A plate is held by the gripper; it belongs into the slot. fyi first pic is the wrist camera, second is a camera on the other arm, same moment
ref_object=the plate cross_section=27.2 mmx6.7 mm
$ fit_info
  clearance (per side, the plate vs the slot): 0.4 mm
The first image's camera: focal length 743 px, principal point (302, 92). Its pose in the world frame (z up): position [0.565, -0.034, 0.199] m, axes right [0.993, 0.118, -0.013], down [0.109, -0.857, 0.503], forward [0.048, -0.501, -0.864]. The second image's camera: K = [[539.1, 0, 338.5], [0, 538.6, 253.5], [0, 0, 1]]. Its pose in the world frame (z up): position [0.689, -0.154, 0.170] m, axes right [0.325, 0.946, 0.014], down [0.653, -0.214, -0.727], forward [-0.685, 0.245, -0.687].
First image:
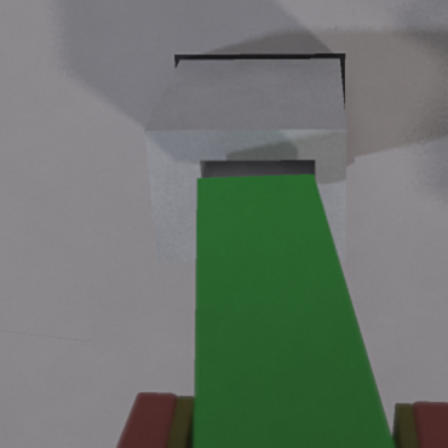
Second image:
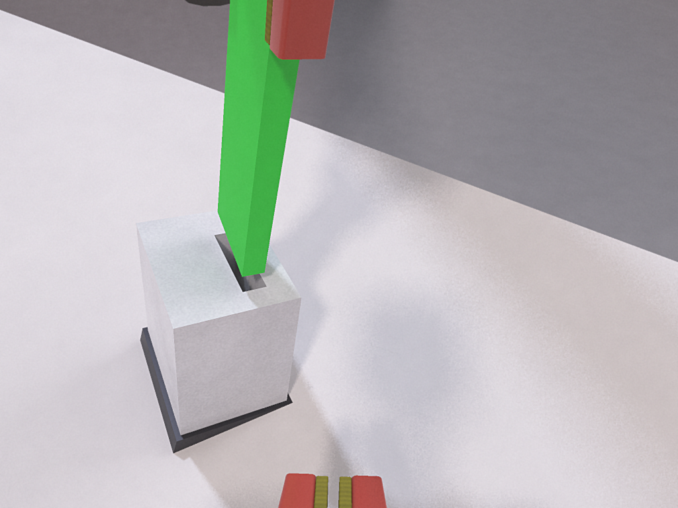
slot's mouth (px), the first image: (258, 173)
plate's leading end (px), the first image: (255, 188)
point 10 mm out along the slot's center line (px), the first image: (255, 194)
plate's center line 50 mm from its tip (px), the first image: (275, 329)
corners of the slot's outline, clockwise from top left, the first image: (199, 160), (315, 159), (315, 187), (201, 187)
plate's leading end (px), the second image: (240, 241)
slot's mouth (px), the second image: (239, 259)
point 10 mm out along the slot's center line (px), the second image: (240, 234)
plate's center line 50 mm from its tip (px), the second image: (255, 96)
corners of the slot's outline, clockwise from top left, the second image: (214, 235), (236, 231), (266, 286), (242, 292)
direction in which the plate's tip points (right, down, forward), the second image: [-0.20, 0.67, 0.71]
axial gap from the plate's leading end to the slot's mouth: 7 mm
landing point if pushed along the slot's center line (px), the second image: (239, 259)
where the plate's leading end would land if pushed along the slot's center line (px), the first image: (258, 173)
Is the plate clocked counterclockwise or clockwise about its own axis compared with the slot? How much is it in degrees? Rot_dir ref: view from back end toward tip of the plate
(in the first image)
clockwise, 2°
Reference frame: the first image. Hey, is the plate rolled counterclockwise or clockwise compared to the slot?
clockwise
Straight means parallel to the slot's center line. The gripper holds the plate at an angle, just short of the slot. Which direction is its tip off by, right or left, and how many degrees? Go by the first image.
Left, 8 degrees
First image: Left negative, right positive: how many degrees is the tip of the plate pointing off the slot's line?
-8°
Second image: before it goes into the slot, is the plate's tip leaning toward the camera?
no
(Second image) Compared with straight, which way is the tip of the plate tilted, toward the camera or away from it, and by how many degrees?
Away from the camera, 8°
